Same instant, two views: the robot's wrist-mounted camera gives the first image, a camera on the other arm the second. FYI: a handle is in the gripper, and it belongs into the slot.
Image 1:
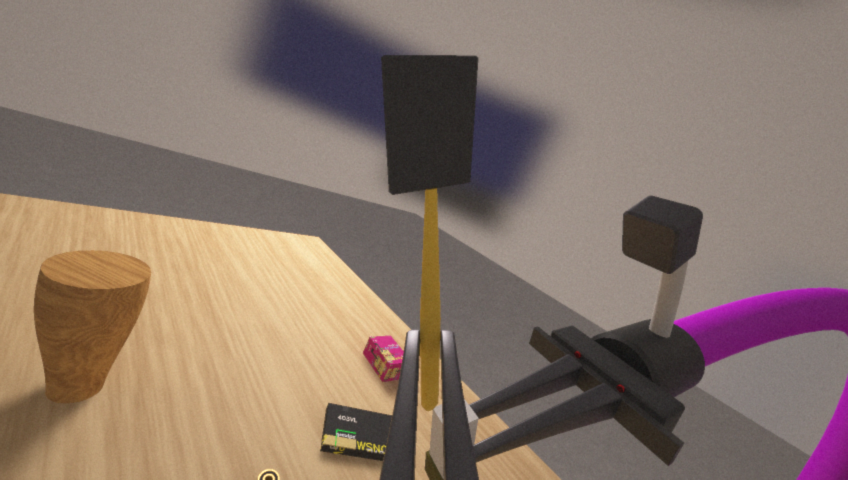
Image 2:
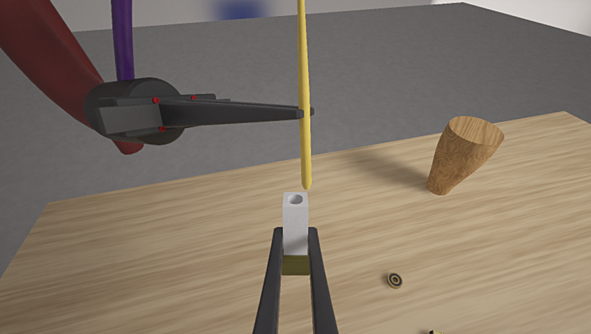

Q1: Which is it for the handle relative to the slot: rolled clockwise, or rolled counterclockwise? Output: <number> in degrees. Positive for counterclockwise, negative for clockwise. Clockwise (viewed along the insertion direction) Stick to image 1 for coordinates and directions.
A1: -3

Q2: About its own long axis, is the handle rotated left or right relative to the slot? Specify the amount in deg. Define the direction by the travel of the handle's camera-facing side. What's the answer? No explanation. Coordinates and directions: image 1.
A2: 3 degrees left
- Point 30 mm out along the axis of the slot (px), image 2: (295, 153)
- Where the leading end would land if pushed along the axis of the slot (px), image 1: (429, 409)
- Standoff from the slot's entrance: 2 mm
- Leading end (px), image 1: (429, 407)

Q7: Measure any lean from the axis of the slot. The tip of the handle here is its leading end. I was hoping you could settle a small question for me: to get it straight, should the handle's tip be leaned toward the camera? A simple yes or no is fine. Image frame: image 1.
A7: Yes

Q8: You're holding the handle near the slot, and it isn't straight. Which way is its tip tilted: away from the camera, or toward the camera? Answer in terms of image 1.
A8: away

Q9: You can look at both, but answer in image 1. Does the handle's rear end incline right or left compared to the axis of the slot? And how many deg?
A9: 2 degrees left

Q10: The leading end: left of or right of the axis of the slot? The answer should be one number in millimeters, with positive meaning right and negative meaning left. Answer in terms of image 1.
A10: -13

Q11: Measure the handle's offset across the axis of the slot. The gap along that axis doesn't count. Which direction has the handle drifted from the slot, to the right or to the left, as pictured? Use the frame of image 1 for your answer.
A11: It has drifted to the left.
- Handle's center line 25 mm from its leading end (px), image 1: (429, 373)

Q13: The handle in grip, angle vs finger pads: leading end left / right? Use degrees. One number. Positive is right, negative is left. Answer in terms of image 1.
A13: 0
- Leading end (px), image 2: (306, 188)
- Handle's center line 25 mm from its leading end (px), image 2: (305, 151)
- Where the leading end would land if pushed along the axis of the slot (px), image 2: (306, 190)
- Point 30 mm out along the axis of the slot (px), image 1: (460, 368)
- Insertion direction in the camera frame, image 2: [0.00, 0.92, 0.38]
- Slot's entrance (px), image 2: (295, 199)
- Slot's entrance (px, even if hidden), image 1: (455, 413)

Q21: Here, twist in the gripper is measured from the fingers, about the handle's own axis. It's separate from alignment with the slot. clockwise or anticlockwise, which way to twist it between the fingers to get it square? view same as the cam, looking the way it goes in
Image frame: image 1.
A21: clockwise

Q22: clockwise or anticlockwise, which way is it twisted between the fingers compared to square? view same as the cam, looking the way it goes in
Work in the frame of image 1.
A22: anticlockwise
